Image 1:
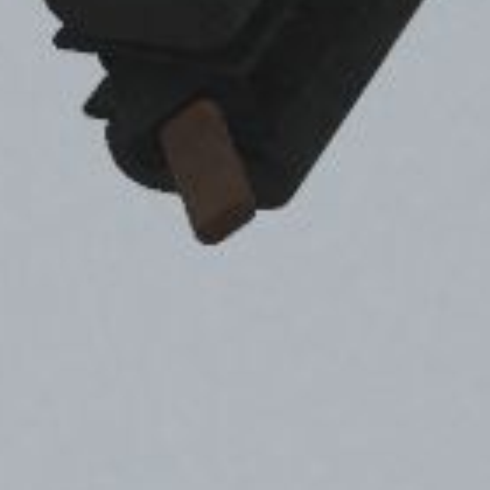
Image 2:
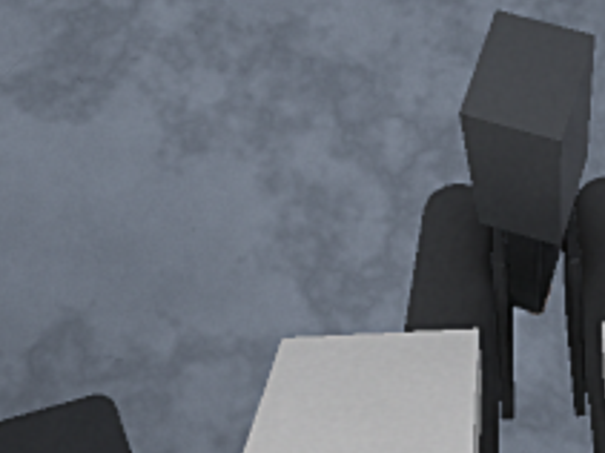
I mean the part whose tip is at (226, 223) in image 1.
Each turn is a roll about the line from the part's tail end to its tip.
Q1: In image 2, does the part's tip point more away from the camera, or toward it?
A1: Away
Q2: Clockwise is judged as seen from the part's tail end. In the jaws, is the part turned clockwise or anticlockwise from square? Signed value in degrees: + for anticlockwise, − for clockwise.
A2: -19.6
